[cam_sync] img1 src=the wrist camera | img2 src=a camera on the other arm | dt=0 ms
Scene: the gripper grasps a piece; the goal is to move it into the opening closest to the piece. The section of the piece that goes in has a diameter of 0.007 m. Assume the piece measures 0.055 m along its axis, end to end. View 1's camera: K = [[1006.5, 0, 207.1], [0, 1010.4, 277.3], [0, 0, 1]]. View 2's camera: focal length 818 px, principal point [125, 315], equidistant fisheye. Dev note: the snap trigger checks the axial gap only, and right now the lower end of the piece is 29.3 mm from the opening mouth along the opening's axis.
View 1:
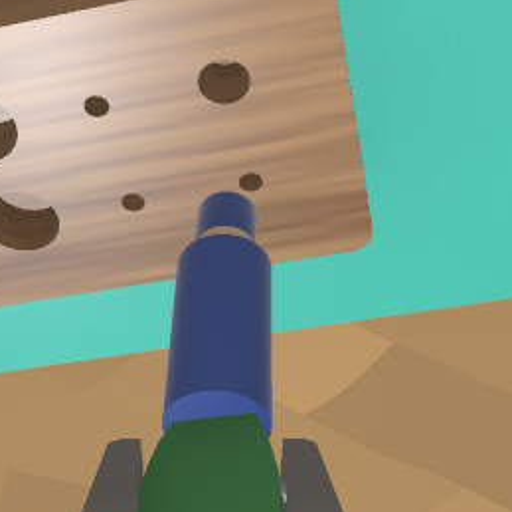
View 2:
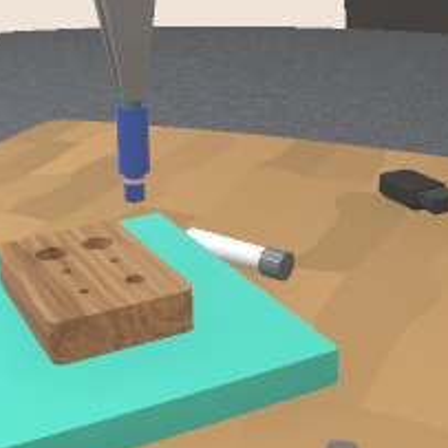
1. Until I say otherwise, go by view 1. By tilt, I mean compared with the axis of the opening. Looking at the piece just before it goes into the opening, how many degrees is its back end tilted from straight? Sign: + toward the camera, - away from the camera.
+3°
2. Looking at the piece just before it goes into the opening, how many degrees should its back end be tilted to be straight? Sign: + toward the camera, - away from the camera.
-3°
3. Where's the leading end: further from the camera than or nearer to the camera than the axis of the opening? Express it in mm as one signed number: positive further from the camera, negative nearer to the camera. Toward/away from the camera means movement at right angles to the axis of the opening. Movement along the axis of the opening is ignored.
-2
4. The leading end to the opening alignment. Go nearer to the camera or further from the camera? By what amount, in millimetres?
further, 2 mm
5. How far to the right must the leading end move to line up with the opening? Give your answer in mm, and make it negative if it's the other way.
0
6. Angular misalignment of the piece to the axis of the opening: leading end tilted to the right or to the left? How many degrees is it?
right, 2°
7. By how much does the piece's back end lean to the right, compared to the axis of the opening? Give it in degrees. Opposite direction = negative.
-2
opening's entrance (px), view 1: [224, 82]
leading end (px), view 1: [227, 213]
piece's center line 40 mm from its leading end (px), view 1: [213, 498]
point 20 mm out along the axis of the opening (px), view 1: [224, 174]
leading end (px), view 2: [134, 199]
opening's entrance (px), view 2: [135, 279]
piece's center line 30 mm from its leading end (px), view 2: [132, 111]
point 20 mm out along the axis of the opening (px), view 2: [131, 225]
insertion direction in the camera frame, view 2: [0.07, 0.88, 0.47]
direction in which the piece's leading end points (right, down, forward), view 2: [0.03, 0.90, 0.43]
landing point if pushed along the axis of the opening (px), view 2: [140, 279]
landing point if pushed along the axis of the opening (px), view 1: [226, 71]
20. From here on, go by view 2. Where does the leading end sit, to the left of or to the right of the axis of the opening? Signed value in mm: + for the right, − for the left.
2
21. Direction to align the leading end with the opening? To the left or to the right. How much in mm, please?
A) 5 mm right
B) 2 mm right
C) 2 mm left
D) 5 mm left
C
